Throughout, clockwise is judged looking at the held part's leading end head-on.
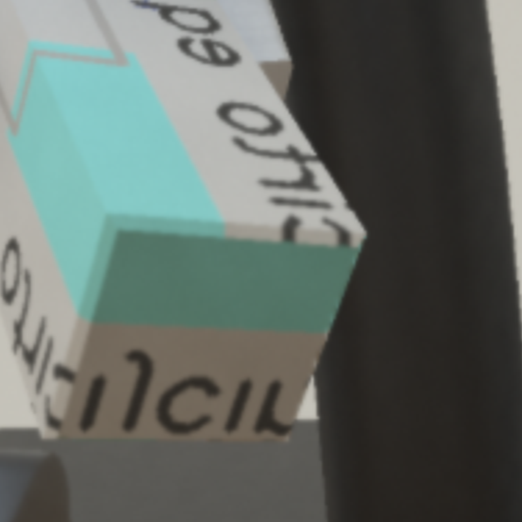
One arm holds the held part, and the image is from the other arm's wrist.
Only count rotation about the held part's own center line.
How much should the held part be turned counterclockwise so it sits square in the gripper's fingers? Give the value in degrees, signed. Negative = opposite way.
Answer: 12.1
